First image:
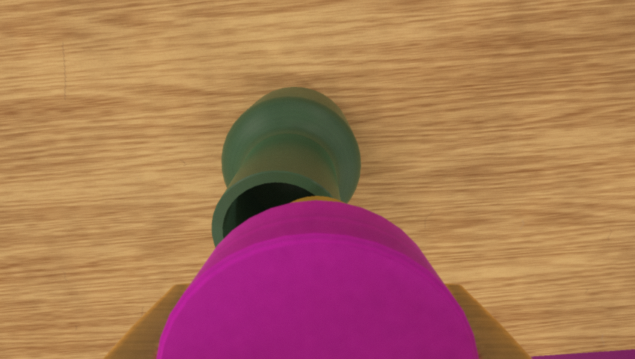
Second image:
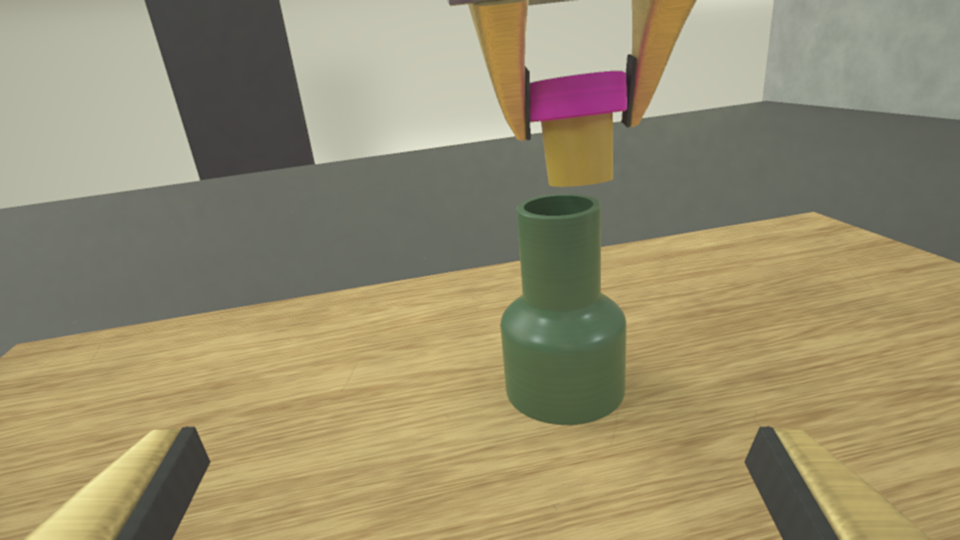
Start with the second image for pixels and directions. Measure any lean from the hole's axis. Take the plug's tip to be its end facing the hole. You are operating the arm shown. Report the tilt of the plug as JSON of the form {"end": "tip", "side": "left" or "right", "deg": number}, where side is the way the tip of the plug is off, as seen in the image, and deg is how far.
{"end": "tip", "side": "right", "deg": 3}

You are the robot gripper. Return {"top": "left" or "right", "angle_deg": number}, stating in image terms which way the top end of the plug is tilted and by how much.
{"top": "left", "angle_deg": 3}

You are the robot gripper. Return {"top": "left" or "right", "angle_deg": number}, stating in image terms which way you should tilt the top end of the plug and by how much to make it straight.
{"top": "right", "angle_deg": 3}

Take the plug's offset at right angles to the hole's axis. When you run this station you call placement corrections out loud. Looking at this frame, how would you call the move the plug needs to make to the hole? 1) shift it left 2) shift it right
1

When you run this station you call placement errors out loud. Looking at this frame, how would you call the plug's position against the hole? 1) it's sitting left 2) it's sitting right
2

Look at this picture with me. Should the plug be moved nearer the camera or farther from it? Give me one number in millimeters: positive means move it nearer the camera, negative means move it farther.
+4 mm

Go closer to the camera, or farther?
Closer.

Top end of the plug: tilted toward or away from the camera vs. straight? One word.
away

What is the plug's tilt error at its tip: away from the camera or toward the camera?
The tip is off by 7° toward the camera.

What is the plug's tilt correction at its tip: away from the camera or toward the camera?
The tip needs 7° away from the camera.
